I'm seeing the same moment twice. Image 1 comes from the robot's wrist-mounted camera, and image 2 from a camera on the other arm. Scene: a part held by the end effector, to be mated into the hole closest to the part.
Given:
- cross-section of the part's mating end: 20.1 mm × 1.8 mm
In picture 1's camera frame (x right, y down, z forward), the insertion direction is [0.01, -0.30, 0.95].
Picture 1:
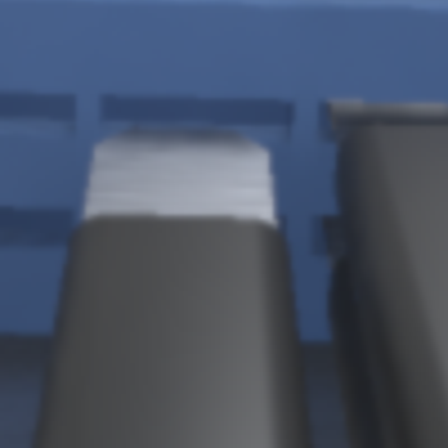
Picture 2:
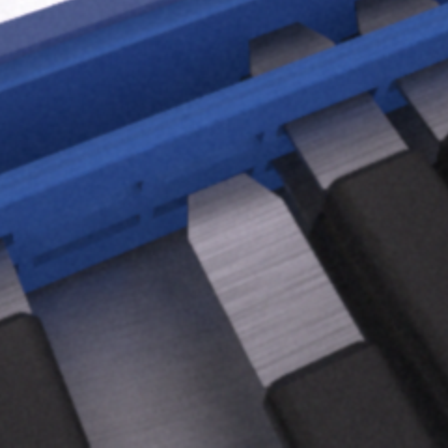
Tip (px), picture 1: [181, 131]
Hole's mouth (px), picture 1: [196, 118]
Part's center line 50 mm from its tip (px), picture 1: [176, 321]
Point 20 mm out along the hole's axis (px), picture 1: [196, 179]
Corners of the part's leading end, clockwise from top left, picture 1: [131, 126], [232, 129], [232, 136], [131, 133]
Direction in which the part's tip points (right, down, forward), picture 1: [0.02, -0.31, 0.95]
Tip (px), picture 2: [215, 185]
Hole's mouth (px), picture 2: [210, 159]
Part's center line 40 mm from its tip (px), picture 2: [322, 381]
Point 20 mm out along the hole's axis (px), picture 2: [259, 246]
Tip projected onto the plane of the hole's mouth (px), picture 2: [202, 161]
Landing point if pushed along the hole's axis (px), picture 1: [182, 115]

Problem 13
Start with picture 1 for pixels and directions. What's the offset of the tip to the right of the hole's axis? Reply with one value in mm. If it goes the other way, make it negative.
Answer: -1.8

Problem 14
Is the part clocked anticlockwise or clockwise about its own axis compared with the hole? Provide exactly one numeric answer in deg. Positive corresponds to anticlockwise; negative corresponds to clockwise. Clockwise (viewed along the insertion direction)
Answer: 0

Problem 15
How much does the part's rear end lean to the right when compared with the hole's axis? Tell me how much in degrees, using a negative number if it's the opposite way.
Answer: 0

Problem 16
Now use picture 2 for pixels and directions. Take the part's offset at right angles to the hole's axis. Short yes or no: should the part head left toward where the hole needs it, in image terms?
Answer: No

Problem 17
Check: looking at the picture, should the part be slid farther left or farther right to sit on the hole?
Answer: Farther right
